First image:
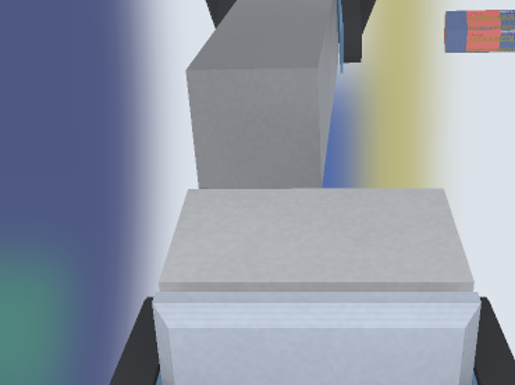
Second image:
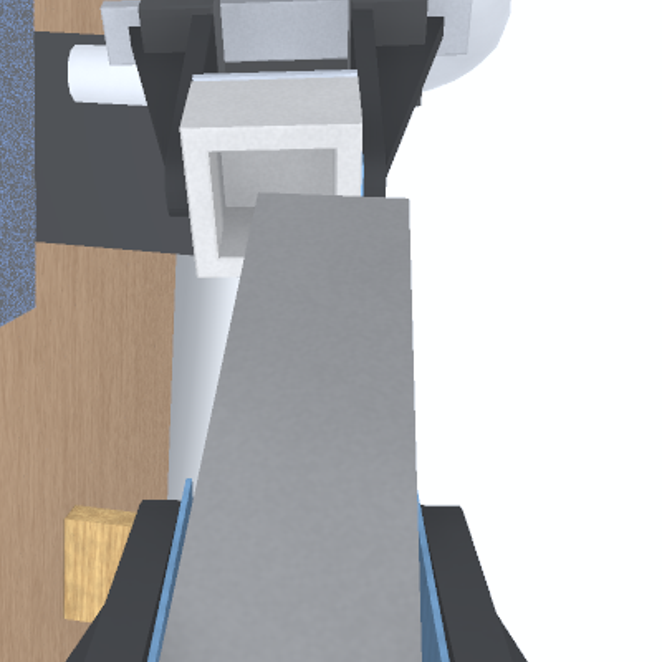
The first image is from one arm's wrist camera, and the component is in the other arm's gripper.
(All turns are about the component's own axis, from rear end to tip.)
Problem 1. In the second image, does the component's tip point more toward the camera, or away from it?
Away
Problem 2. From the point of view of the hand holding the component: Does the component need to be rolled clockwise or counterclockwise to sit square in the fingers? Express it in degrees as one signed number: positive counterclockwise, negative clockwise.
0
